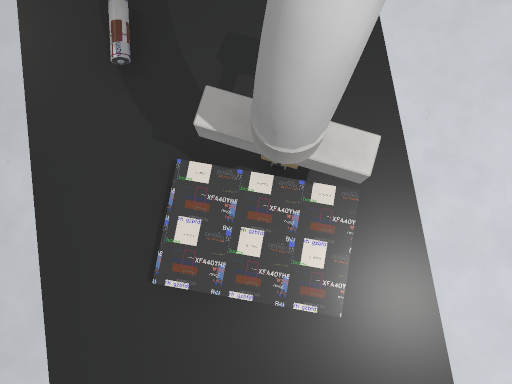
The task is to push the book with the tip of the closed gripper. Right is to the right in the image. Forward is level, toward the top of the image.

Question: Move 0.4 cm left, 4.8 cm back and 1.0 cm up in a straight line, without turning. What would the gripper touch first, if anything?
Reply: The book
